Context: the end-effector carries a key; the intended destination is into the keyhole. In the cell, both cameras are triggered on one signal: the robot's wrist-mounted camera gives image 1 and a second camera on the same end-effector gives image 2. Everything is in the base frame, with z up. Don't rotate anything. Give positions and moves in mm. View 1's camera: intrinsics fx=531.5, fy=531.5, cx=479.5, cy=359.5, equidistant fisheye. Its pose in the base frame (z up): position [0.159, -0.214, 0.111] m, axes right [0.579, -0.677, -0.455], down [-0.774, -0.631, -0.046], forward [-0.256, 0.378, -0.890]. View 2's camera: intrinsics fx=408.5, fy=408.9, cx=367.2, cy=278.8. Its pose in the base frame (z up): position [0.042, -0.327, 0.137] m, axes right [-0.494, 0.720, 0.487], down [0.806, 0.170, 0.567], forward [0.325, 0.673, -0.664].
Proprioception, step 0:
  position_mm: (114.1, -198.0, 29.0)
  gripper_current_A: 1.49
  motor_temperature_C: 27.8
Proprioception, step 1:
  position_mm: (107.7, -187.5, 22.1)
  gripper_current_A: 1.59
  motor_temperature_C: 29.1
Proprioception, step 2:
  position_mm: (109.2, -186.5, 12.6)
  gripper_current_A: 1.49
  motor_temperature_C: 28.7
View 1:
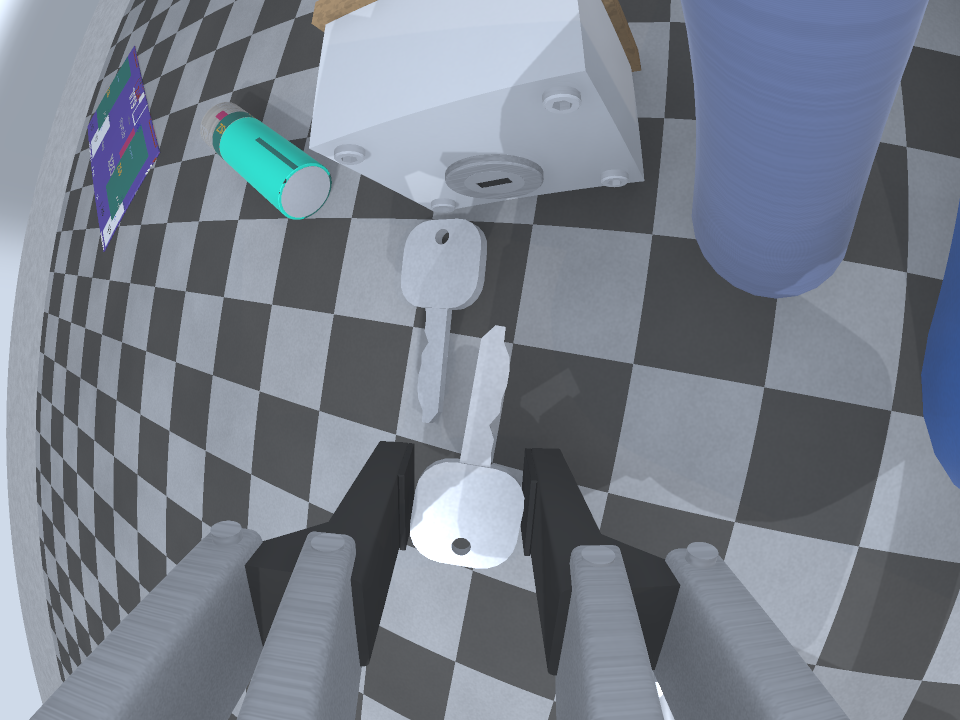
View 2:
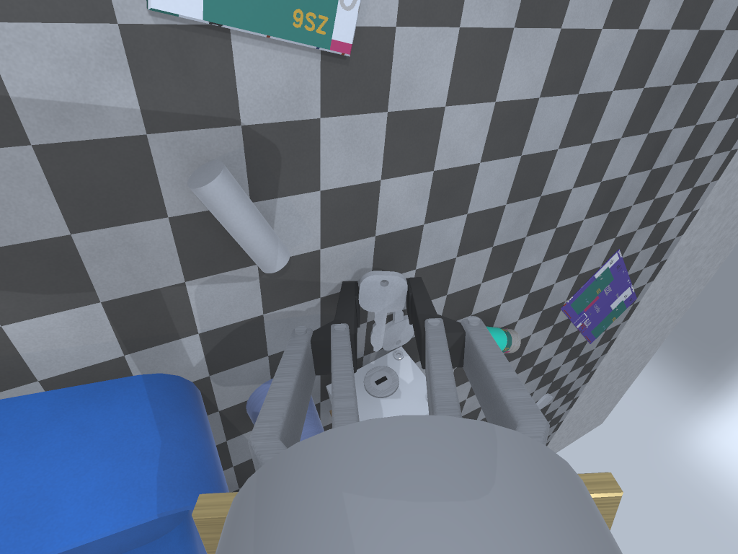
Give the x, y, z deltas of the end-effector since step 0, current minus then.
(-4.9, 11.5, -16.4)
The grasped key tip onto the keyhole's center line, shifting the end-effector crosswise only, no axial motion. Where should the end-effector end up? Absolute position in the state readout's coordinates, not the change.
(108.5, -185.7, 12.6)
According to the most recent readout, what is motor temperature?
28.7 C
